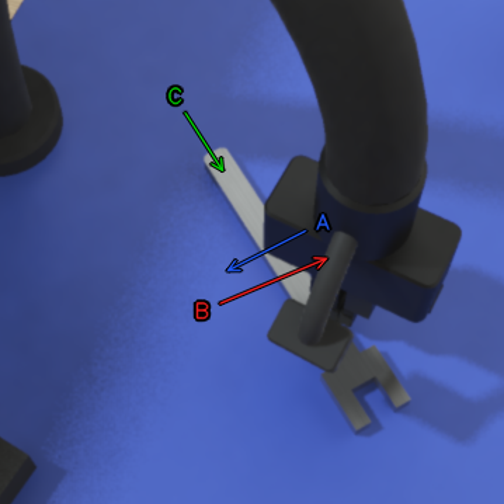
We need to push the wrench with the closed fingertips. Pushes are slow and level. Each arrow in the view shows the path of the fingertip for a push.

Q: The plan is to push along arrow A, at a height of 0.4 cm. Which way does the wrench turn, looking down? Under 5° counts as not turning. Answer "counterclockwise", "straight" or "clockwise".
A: counterclockwise
